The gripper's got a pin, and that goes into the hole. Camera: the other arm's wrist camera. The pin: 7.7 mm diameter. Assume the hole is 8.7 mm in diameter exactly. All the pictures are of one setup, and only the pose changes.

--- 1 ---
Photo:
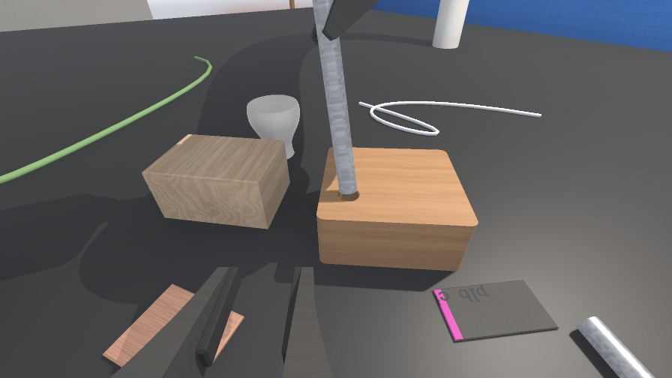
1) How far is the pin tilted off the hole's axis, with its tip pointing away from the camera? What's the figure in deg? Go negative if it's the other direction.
-17

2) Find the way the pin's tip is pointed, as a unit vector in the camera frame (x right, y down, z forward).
[0.14, 0.93, 0.34]

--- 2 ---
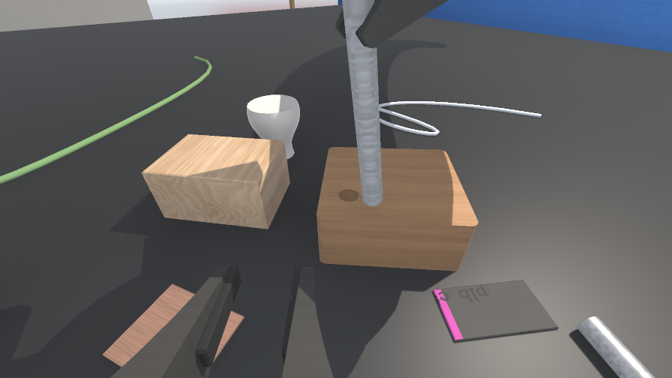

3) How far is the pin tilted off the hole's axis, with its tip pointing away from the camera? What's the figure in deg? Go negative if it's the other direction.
4

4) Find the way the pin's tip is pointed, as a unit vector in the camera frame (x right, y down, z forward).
[0.14, 0.74, 0.65]
